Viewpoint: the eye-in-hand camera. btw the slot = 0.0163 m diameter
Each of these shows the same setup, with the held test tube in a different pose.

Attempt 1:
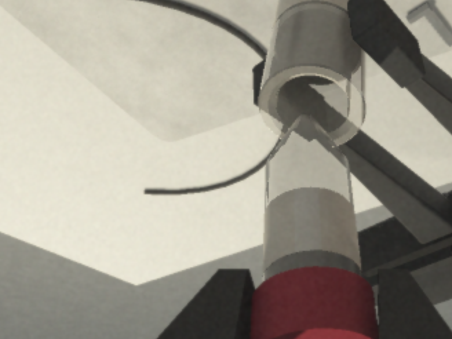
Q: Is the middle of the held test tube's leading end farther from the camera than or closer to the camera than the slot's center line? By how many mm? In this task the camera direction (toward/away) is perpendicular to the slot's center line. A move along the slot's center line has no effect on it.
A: 5.8 mm closer
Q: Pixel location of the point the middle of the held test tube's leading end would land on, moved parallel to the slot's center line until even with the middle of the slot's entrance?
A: (309, 87)

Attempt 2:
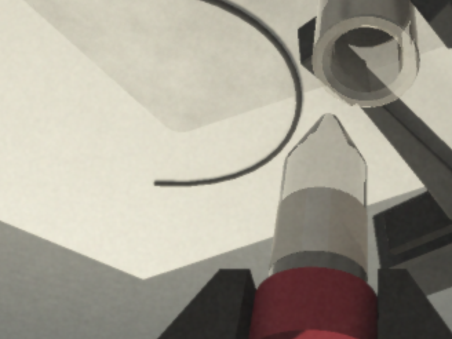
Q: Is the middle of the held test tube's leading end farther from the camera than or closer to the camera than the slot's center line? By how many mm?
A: 0.7 mm farther
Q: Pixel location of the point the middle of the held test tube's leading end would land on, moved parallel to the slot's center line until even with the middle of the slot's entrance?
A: (332, 66)

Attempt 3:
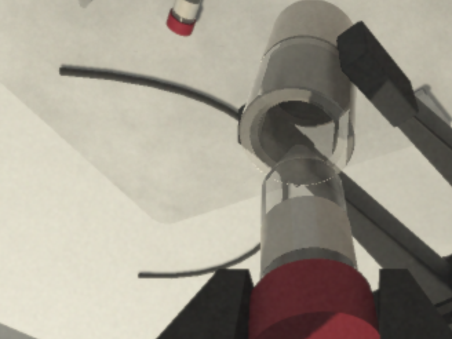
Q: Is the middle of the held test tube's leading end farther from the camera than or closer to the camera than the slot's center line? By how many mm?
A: 2.5 mm farther
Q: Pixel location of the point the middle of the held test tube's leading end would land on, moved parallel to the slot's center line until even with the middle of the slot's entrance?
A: (299, 151)

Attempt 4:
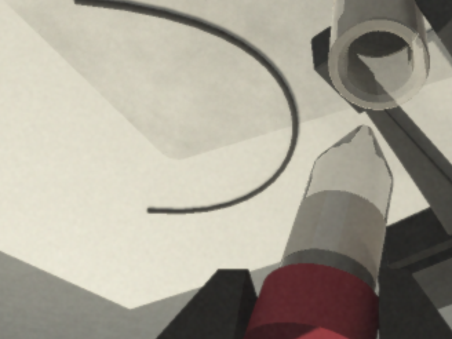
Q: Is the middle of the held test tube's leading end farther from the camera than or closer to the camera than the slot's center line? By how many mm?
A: 0.2 mm farther
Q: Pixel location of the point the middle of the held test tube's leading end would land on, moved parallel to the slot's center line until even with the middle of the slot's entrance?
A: (364, 68)

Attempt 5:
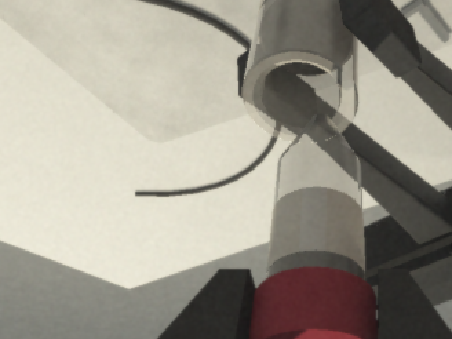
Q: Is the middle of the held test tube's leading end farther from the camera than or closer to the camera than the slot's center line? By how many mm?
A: 0.0 mm
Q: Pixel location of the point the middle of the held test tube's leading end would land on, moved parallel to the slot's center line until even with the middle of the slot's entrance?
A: (322, 103)

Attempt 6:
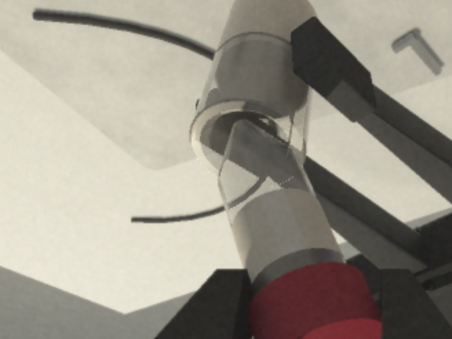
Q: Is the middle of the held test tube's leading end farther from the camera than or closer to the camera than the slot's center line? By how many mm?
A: 5.8 mm closer
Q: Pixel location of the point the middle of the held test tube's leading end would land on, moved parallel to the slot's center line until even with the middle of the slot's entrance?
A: (243, 123)

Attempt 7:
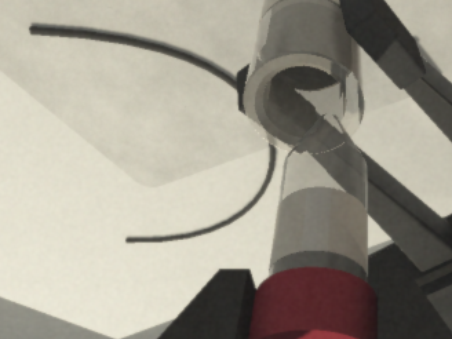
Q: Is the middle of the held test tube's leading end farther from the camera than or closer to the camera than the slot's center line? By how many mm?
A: 1.9 mm farther
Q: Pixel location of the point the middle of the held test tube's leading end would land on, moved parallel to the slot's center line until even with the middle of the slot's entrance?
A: (329, 117)

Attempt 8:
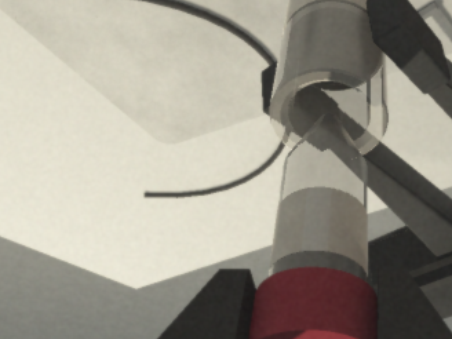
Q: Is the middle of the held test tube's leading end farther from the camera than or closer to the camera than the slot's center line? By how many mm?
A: 0.0 mm
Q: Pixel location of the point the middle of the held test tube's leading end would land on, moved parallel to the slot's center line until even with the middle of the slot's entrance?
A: (329, 120)
